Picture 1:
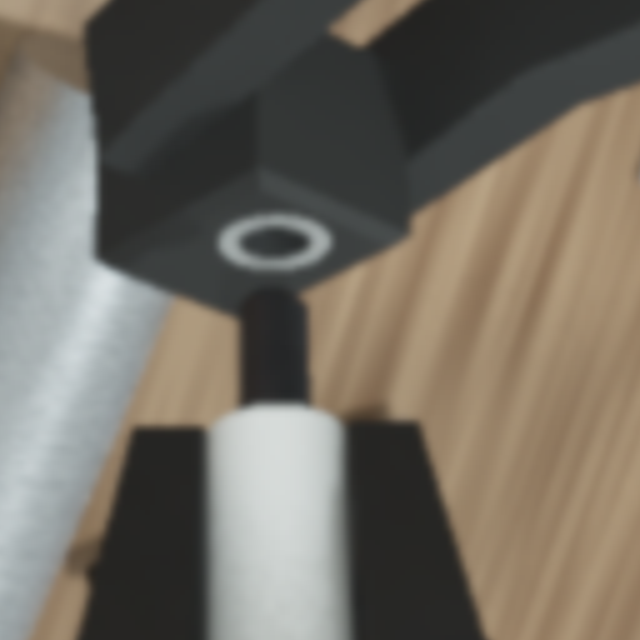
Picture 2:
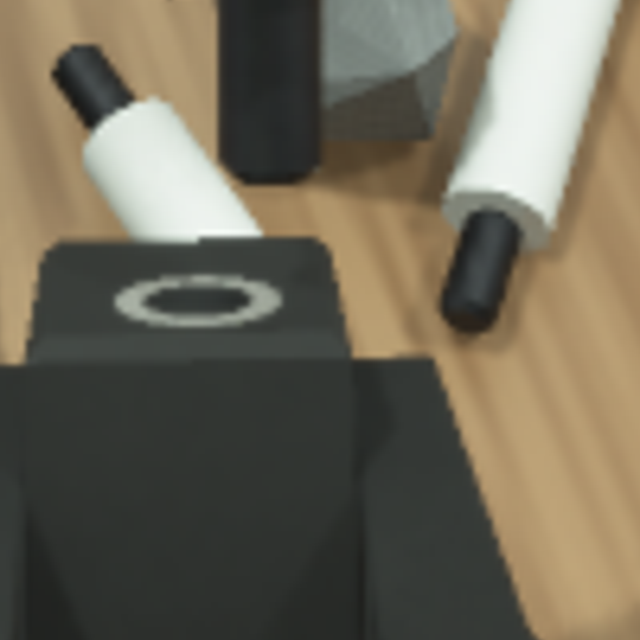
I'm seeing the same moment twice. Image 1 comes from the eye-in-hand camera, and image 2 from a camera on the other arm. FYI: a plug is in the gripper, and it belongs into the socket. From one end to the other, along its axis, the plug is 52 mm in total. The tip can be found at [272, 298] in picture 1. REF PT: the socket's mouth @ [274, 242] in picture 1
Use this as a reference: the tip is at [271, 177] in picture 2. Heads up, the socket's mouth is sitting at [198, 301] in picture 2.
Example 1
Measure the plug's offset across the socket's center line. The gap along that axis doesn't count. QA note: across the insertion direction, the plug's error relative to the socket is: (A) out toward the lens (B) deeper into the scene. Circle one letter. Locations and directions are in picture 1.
A
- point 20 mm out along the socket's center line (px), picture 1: [280, 480]
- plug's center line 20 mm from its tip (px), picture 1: [278, 554]
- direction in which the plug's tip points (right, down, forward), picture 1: [-0.02, -0.81, 0.58]
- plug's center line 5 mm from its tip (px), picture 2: [270, 83]
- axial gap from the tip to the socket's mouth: 7.7 mm
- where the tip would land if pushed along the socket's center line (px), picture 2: [274, 320]
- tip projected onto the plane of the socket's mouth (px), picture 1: [270, 209]
